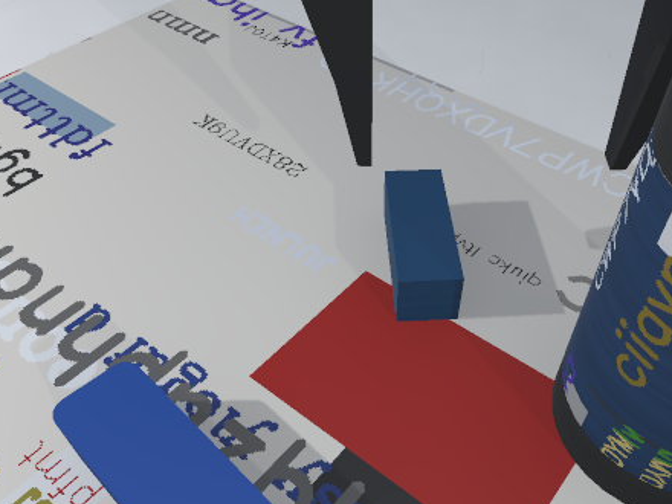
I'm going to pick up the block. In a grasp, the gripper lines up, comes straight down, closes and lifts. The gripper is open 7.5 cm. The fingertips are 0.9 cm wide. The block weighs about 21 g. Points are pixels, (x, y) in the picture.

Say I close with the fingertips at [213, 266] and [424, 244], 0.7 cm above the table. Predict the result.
A finger hits the block on the way in.
